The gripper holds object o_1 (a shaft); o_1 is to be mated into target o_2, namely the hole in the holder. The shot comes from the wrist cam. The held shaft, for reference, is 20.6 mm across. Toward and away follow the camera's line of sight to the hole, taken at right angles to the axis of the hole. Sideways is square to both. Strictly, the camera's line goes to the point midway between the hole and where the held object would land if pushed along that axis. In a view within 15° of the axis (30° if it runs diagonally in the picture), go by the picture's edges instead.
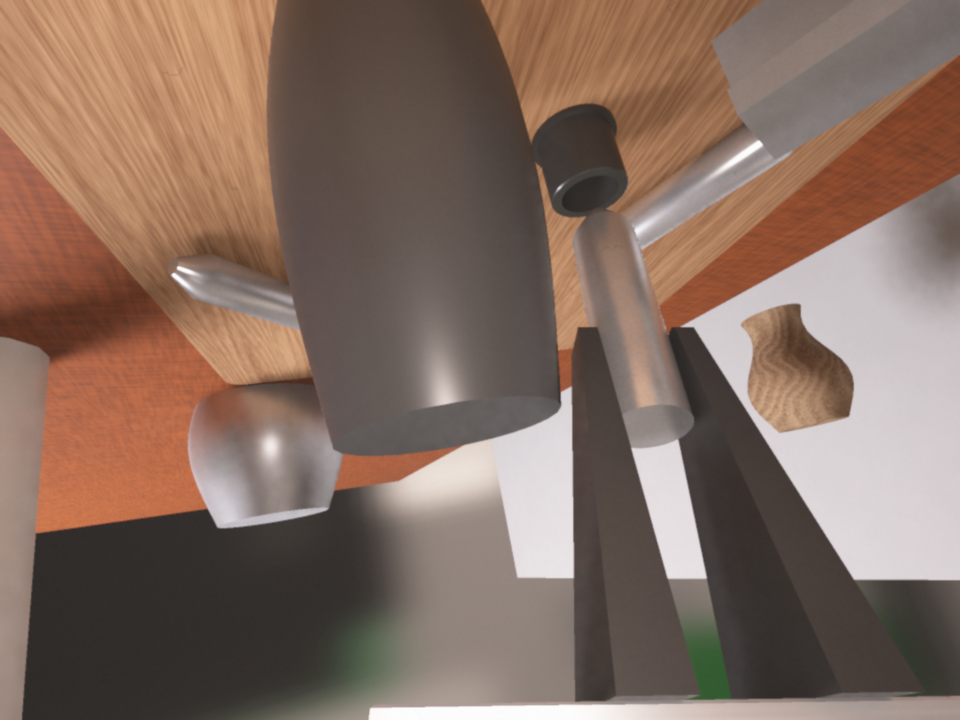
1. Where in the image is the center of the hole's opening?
(589, 194)
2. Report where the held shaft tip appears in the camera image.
(598, 216)
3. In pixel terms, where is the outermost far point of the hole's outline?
(594, 209)
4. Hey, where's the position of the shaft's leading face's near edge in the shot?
(595, 207)
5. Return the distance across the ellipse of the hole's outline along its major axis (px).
60 px
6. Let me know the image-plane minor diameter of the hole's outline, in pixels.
31 px
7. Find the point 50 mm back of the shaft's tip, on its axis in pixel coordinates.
(624, 321)
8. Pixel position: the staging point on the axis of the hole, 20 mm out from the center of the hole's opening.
(604, 242)
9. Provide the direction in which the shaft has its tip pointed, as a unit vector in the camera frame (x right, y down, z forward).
[-0.01, -0.78, 0.62]
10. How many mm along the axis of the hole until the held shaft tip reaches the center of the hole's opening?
12 mm
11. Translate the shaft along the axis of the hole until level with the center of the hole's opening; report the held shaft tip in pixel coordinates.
(589, 188)
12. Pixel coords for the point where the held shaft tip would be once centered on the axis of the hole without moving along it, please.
(598, 221)
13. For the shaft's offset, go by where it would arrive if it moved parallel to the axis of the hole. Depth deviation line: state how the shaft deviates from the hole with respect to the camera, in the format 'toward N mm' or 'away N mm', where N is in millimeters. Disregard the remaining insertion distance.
toward 4 mm
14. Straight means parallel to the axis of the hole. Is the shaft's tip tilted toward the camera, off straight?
No.
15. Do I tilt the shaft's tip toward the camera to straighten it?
Yes.
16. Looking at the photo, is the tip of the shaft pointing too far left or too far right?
It's pointing too far right.
